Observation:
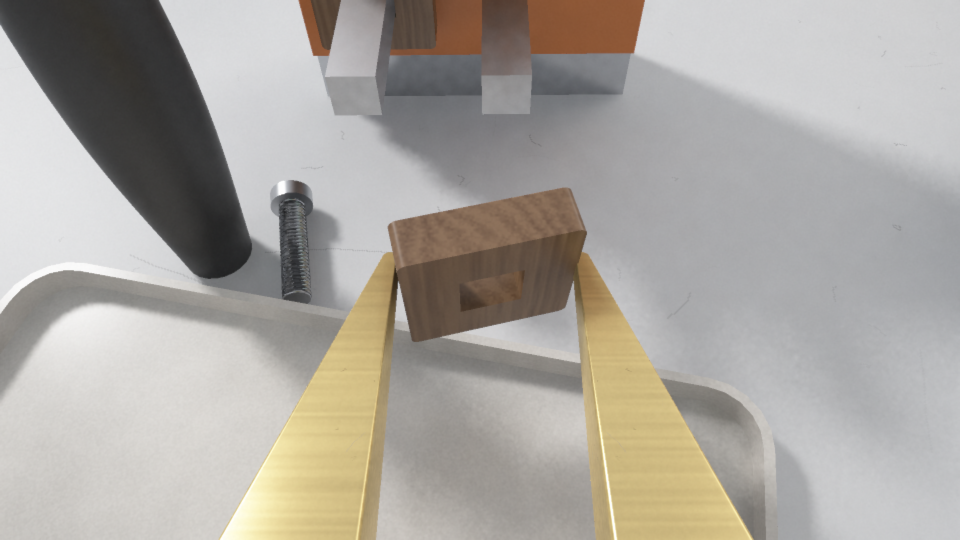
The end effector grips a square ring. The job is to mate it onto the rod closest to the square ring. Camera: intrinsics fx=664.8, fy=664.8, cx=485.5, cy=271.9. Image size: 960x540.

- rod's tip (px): (506, 95)
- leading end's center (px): (480, 250)
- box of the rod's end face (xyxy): [481, 75, 532, 114]
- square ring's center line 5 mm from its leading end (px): (486, 271)
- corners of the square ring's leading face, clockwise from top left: (386, 221), (572, 184), (552, 272), (404, 303)
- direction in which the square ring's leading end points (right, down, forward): [-0.24, -0.86, 0.45]
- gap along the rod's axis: 48.5 mm
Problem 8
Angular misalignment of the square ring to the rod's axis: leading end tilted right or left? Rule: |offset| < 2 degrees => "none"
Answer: left
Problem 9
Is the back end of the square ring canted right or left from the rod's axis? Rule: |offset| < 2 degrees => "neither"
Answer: right
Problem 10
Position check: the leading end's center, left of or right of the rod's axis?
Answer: left
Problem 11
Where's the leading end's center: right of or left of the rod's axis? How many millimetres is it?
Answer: left, 6.2 mm
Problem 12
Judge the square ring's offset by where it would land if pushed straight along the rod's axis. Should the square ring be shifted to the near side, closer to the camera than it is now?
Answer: No
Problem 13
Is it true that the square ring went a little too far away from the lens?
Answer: No
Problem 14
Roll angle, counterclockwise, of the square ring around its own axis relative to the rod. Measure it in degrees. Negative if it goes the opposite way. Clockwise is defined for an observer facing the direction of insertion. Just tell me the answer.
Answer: -1
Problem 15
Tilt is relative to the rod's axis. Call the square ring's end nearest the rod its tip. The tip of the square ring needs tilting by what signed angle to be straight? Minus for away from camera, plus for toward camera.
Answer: -8°
